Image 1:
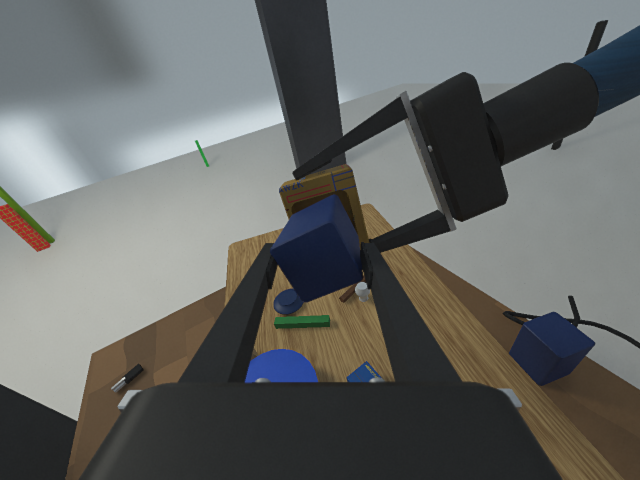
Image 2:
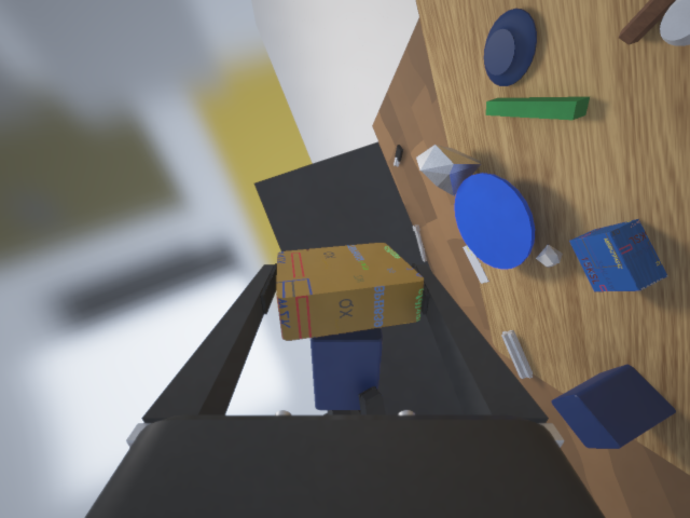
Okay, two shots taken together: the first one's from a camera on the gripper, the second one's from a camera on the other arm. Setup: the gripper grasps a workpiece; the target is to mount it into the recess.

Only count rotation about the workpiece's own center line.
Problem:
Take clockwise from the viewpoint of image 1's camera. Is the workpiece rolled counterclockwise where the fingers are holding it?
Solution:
yes
